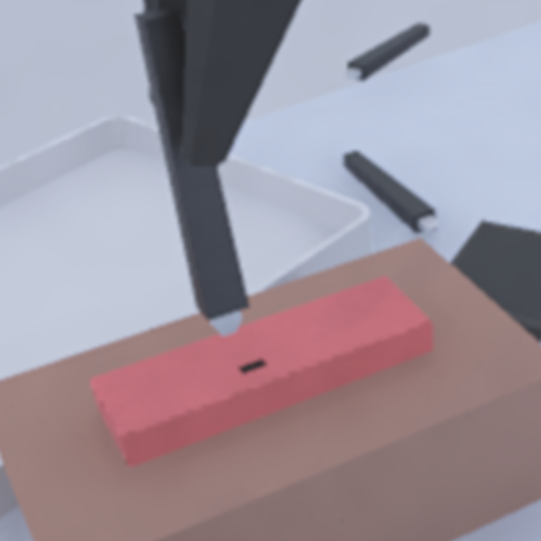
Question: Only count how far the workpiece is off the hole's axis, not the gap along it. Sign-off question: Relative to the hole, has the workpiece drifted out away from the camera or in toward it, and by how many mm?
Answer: In toward the camera, 16 mm
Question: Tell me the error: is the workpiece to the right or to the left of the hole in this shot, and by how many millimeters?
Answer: To the left, 4 millimeters
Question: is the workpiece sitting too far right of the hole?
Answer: no
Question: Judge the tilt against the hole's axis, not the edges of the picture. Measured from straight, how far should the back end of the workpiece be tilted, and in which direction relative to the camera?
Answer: 7°, toward the camera
